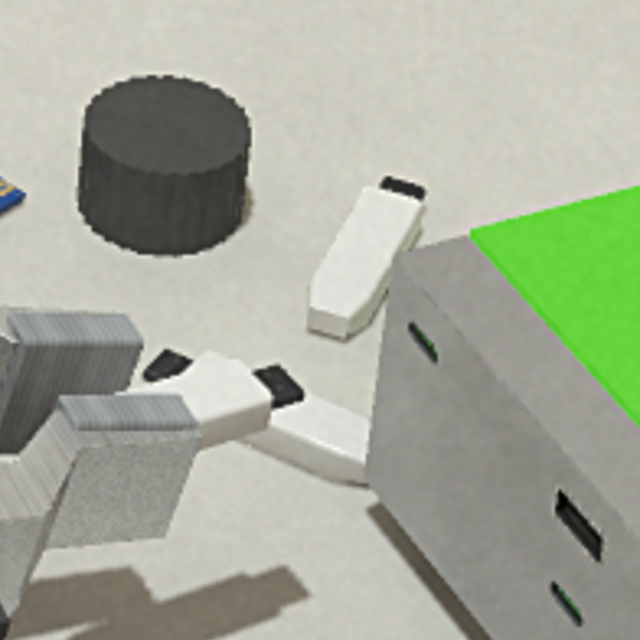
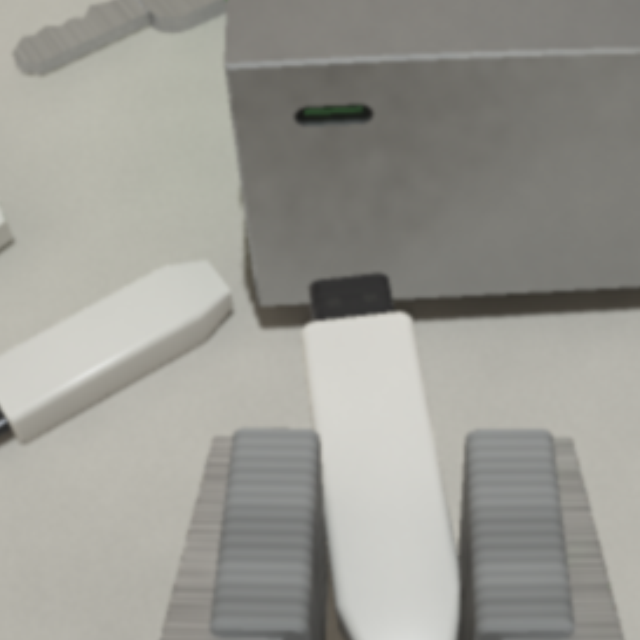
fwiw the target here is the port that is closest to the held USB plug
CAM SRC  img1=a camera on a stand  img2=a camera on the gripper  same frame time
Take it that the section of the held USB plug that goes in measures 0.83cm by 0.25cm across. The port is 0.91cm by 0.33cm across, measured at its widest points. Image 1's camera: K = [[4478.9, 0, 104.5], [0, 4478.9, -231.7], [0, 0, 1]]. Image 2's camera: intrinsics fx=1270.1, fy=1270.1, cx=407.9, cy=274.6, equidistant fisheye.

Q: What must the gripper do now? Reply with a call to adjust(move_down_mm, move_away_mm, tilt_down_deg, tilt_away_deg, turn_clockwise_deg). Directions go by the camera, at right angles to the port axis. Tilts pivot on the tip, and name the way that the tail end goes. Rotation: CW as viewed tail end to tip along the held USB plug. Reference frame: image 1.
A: adjust(-0.5, 0.5, -1, 5, 0)
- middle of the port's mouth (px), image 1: (423, 342)
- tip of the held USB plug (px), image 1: (291, 382)
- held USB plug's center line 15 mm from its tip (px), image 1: (208, 407)
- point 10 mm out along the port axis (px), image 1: (367, 357)
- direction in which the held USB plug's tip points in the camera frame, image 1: [0.85, -0.18, 0.50]
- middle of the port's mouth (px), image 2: (333, 115)
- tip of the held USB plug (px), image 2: (348, 282)
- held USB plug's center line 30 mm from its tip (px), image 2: (389, 542)
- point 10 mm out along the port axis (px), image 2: (336, 181)
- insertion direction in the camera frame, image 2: [-0.07, -0.80, 0.60]
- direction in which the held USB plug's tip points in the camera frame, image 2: [-0.15, -0.77, 0.63]
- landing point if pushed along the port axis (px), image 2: (340, 115)
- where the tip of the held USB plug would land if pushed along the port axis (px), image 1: (425, 345)
